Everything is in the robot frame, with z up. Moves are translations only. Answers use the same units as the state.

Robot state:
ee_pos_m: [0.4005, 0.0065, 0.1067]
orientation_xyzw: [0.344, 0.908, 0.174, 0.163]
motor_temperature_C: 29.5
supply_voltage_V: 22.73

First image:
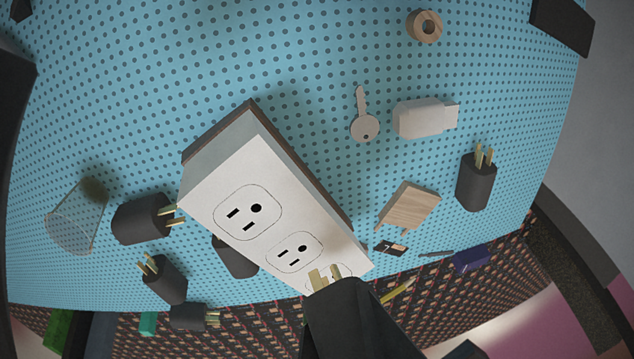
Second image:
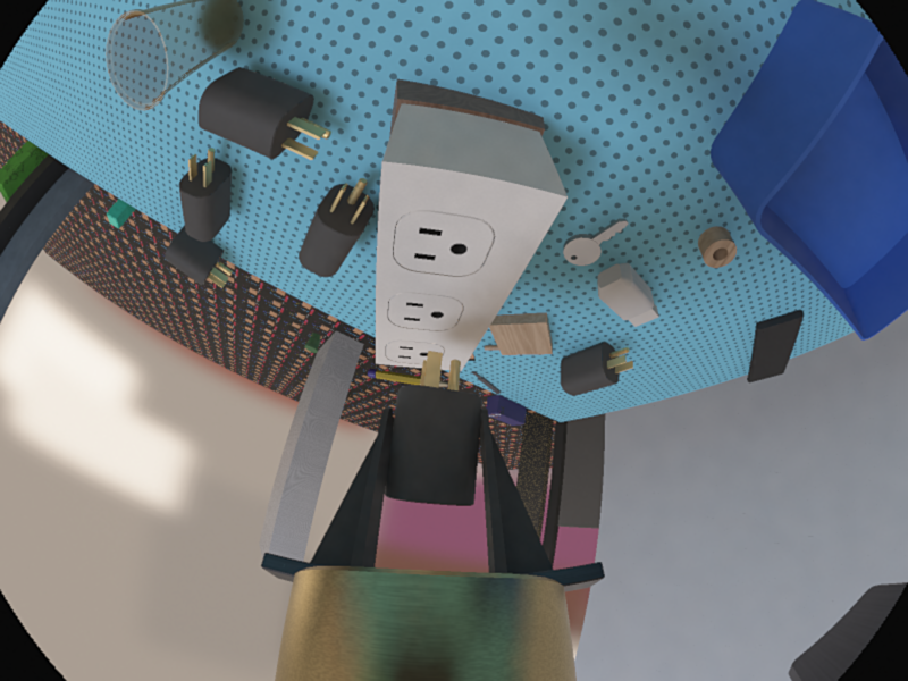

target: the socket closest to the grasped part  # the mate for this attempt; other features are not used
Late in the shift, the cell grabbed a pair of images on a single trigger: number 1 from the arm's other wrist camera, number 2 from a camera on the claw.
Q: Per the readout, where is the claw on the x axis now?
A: 0.4005
